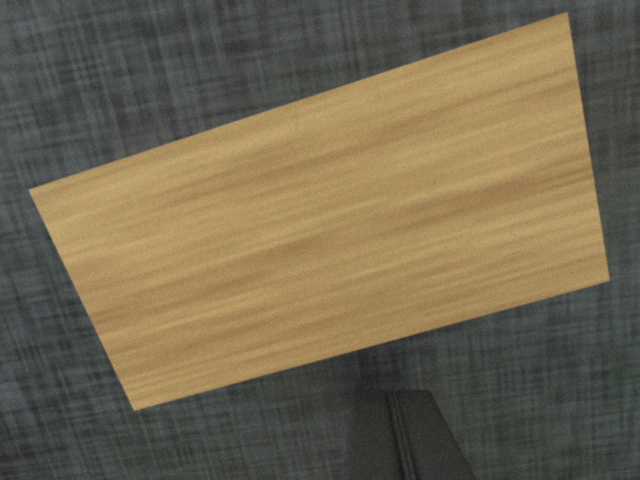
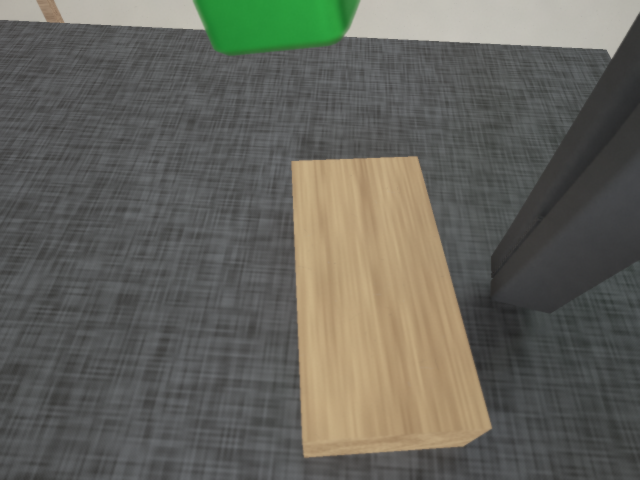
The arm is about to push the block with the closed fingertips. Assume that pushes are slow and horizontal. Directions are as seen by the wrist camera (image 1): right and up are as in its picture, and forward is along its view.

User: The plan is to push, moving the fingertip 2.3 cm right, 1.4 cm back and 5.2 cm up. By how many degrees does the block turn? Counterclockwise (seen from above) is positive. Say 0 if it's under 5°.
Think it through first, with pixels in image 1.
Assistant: The push goes from [389, 425] to [490, 239].
In image 1, it goes mostly up.
The center of mass is at [324, 221].
The push's line passes right of the center of mass.
Pushing up, right of the center of mass, turns it counterclockwise.
Answer: 22

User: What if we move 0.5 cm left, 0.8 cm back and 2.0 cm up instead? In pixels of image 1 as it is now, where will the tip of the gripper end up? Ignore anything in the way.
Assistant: [374, 360]
